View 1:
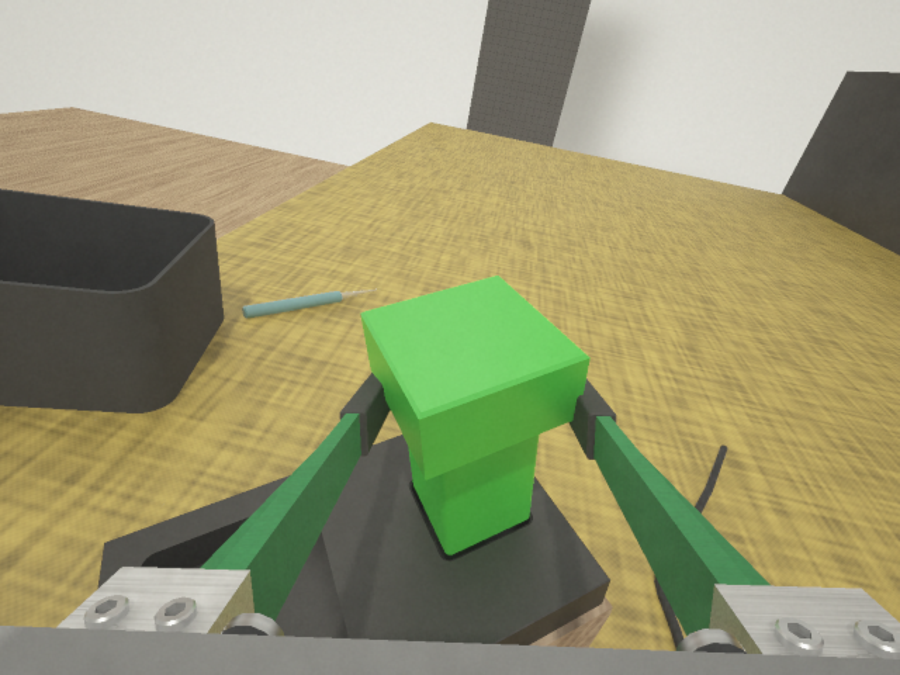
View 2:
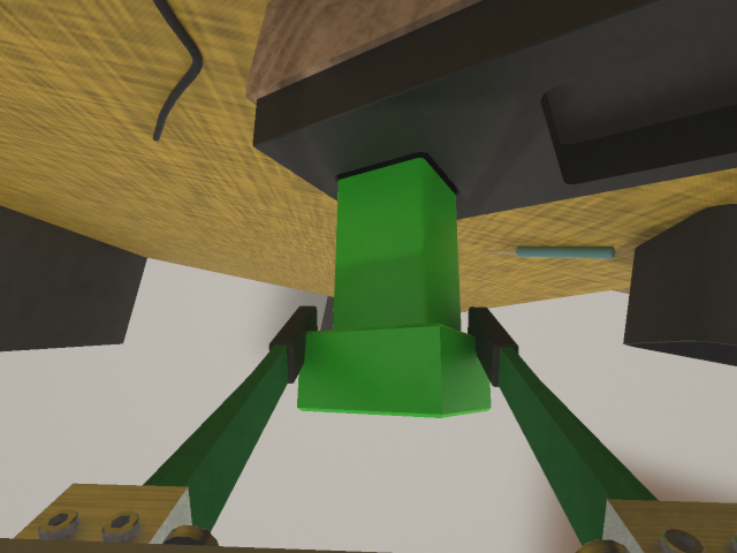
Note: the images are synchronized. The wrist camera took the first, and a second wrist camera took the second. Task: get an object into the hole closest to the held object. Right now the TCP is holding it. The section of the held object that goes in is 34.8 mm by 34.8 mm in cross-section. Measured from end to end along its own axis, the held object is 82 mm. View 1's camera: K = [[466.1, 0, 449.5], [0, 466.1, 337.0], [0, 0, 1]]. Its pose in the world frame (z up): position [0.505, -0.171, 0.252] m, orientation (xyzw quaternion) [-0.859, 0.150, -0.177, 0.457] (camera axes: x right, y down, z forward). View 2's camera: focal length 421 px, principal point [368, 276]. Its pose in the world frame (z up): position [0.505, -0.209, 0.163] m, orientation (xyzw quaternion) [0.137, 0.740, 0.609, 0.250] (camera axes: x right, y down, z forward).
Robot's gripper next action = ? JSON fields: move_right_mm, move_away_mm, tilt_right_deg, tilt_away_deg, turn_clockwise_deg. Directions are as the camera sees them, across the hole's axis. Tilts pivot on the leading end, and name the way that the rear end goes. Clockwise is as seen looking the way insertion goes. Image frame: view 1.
{"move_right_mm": -0.3, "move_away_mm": 0.0, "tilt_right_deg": 0, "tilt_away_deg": 0, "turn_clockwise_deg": 0}

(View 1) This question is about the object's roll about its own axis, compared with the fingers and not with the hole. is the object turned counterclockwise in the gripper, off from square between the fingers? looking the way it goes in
yes

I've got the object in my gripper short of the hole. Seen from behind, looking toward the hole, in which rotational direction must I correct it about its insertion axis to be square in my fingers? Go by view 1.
Clockwise
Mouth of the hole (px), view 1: [468, 500]
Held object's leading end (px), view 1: [469, 498]
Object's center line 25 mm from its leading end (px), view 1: [468, 457]
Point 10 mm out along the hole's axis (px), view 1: [468, 485]
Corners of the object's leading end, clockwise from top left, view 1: [411, 481], [487, 450], [531, 517], [447, 556]
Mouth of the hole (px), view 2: [399, 186]
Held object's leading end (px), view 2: [398, 189]
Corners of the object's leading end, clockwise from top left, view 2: [335, 180], [422, 156], [457, 196], [380, 213]
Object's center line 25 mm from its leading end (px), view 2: [399, 250]
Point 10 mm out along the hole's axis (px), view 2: [399, 210]
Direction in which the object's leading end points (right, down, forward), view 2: [0.01, -0.97, 0.25]
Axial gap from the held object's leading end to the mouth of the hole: 1.3 mm
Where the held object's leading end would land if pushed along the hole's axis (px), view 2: [398, 186]
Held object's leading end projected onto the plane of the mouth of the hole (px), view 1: [469, 500]
